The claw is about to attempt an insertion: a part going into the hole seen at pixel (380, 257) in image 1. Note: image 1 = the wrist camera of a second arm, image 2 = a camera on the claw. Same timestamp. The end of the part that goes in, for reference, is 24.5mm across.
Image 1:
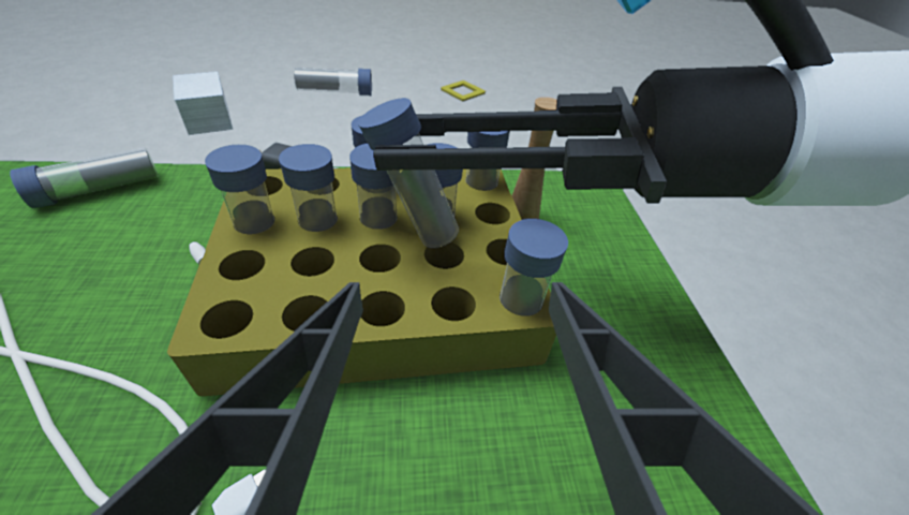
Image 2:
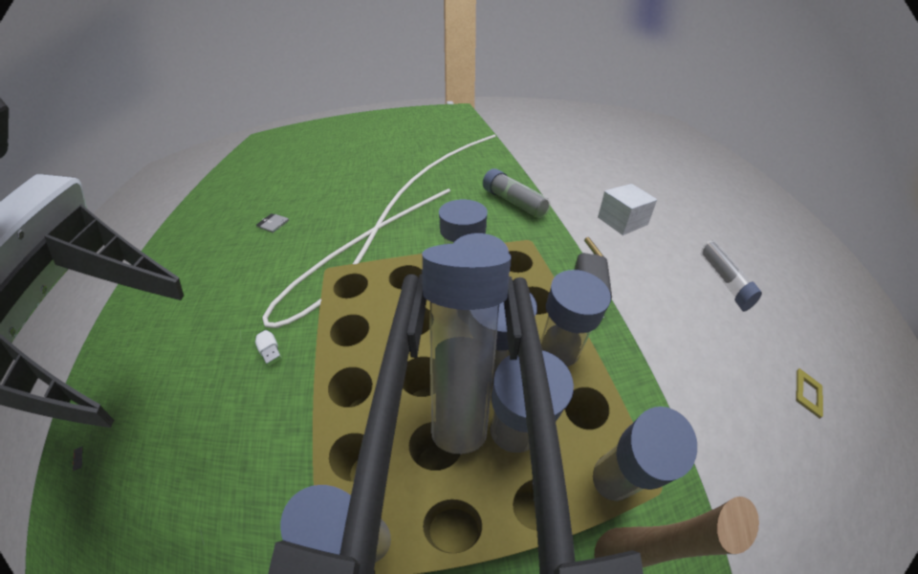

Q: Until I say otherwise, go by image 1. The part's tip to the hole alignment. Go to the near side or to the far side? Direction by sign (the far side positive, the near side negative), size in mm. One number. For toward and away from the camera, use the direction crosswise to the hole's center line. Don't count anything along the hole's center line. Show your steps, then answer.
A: Image 1: lower end at (440, 235), hole at (380, 257)
Image 2: lower end at (459, 435), hole at (422, 376)
Let g be the gap along the axis, d the offset away from image 1's camera, and s the offset to the right in image 1
s ≈ 37.2 mm
In image 1 it looks 11.5 mm out along the axis: 0.72 g + 0.69 d - 0.07 s = 11.5
In image 2 it looks 11.3 mm across the axis (right is positive): 1.0 d - 0.09 s = 11.3
Solving: g = 5.6 mm, d = 14.6 mm
Final answer: -14.6
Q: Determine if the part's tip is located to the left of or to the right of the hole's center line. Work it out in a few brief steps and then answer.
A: Lower end at (440, 235), hole at (380, 257)
Gap along the axis ≈ 5.6 mm
Pushed straight in, it lands at (440, 242)
Its miss has a component of 60.1 px right
Scale that way ≈ 1.62 px/mm
Offset = 60.1 / 1.62 = 37.1 mm
Final answer: right
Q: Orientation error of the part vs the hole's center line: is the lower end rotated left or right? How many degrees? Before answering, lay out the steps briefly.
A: Lower end at (440, 235)
50 mm back along its center line: (409, 168)
If it were straight, that would be at (445, 166)
The difference has a component of 35.2 px left
At about 1.81 px/mm, that's 35.2 / 1.81 = 19.4 mm
Its top leans asin(19.4 / 50) = 23° that way, so its lower end points right
Final answer: right, 23 degrees
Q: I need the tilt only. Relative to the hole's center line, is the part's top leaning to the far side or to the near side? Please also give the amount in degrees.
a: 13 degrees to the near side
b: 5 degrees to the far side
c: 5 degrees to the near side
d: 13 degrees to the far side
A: b
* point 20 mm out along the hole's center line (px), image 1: (378, 232)
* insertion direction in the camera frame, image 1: [-0.08, 0.71, 0.70]
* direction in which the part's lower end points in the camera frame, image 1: [0.32, 0.71, 0.62]
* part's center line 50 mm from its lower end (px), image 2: (463, 341)
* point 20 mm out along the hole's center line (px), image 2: (418, 354)
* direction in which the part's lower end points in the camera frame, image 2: [-0.03, 0.93, 0.36]
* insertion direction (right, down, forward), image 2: [0.00, 0.72, 0.70]
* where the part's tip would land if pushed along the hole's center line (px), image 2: (459, 439)
